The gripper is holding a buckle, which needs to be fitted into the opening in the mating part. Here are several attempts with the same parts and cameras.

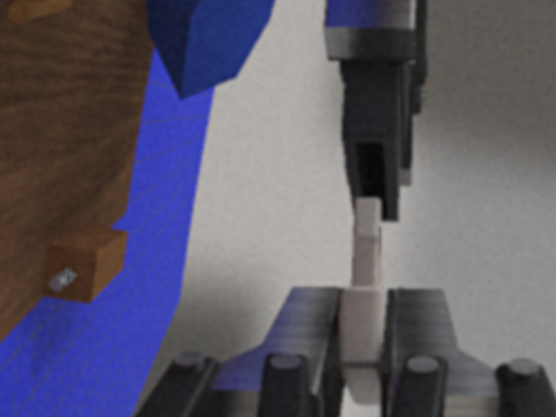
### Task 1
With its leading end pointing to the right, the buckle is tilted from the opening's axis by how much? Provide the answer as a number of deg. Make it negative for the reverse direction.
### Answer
0
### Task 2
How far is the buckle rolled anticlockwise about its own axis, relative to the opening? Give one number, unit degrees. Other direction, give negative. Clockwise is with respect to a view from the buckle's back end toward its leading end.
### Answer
0
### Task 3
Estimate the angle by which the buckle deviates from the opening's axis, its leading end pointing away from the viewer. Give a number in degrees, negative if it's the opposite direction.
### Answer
0
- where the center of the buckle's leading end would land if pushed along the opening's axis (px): (372, 184)
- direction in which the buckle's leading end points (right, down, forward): [0.01, -0.96, 0.29]

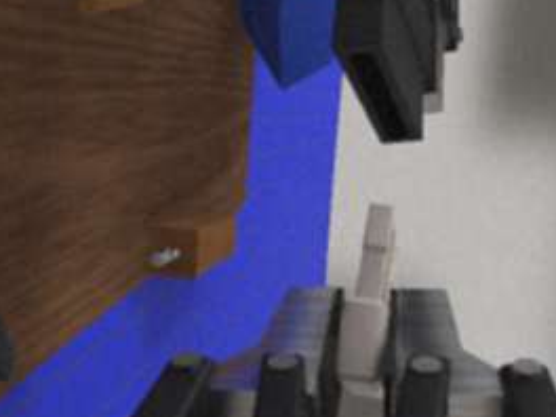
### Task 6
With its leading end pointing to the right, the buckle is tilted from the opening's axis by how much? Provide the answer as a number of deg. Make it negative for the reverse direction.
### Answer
6
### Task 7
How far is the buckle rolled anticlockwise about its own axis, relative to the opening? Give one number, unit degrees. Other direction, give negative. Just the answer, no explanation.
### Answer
-13
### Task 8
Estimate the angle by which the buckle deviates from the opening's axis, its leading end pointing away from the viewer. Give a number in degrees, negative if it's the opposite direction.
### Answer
-7
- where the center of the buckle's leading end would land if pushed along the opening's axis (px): (390, 93)
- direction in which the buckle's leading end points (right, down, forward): [0.13, -0.97, 0.19]

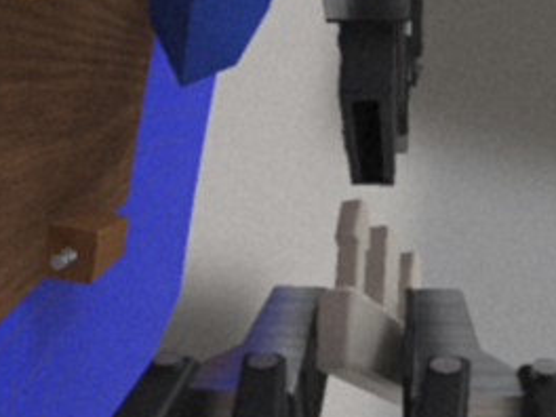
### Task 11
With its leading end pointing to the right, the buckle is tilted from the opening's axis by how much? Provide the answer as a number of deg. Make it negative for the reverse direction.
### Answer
1
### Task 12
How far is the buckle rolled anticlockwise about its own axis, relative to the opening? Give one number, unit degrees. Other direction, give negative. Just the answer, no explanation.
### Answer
21
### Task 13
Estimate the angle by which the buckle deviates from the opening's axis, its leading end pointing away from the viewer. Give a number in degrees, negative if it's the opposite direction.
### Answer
0
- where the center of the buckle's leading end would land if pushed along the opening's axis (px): (387, 145)
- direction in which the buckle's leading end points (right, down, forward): [0.03, -0.96, 0.29]
